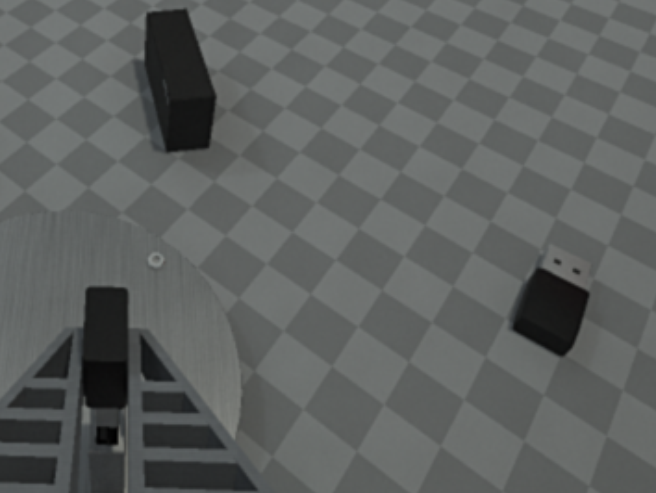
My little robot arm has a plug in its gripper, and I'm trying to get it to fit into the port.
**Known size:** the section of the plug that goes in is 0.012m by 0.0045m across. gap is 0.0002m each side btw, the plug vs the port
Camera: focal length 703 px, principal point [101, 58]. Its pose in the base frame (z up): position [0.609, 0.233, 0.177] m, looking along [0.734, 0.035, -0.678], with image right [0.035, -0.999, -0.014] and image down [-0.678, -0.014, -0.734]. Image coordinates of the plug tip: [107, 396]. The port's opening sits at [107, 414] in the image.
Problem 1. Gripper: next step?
It's lined up and straight, so push it straight in.
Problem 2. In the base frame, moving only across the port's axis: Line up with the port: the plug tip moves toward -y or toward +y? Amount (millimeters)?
0.0 mm
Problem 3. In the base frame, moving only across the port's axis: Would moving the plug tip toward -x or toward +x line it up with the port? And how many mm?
0.1 mm +x
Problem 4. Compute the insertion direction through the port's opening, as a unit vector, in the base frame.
[0.00, 0.00, -1.00]
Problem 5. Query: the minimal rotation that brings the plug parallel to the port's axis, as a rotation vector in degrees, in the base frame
[0, 0, 0]
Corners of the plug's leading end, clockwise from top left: [97, 367], [118, 367], [117, 427], [95, 426]
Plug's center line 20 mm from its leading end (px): [106, 353]
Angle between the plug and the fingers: 69°
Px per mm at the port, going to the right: 4.6
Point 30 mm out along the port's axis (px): [106, 352]
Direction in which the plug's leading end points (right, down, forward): [0.01, 0.73, 0.68]
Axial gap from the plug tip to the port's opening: 10.0 mm
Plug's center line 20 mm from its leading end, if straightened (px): [106, 353]
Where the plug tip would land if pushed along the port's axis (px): [107, 415]
